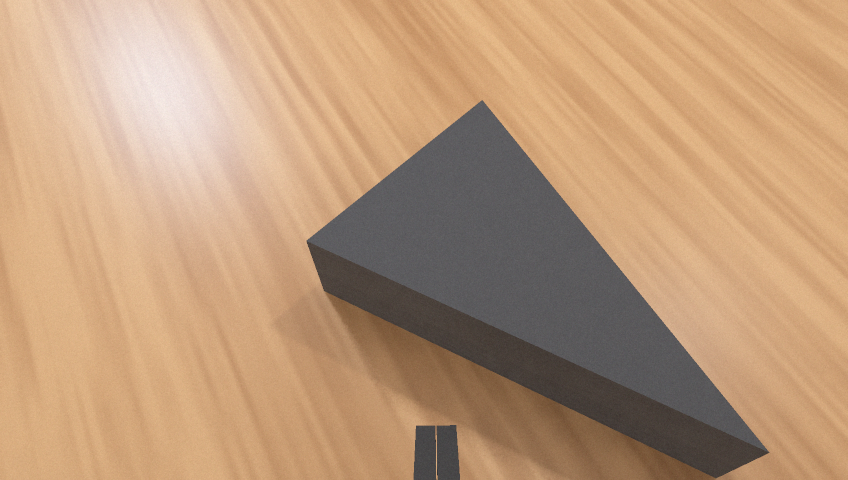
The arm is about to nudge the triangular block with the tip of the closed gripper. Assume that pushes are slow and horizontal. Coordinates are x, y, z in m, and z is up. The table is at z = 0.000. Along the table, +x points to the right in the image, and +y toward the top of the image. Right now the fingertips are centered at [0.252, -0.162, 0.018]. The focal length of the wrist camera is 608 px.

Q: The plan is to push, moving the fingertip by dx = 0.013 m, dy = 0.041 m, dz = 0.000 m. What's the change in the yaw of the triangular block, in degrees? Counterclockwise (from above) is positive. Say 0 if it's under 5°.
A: 0
